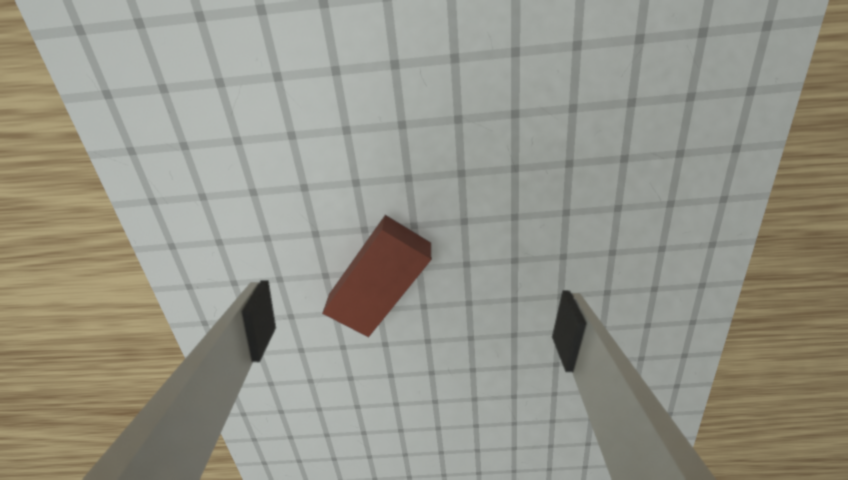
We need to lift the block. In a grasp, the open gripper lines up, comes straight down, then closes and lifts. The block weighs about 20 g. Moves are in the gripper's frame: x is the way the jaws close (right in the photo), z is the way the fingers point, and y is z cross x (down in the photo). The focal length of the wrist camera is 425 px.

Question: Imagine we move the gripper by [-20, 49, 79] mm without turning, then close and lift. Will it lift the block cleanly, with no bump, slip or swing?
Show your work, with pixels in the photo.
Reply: Open fingertips: [296, 287] and [454, 292]
Their height above the table: 3 mm
Way in: clear.
The fingers overlap it by 13 mm from their tips.
Width at the pads: 36 mm
Once gripped, the pads press on it head-on.
Weight: about 20 g
Center of mass: [376, 278], 12 mm horizontally from the middle of where it's gripped
The pads can hold that.
Answer: Yes

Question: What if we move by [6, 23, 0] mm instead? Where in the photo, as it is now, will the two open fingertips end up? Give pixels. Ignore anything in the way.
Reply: [302, 367] and [561, 375]

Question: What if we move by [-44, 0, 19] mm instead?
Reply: [149, 264] and [398, 272]

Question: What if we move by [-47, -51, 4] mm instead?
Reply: [33, 99] and [382, 113]

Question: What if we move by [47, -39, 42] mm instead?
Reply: [447, 130] and [688, 140]
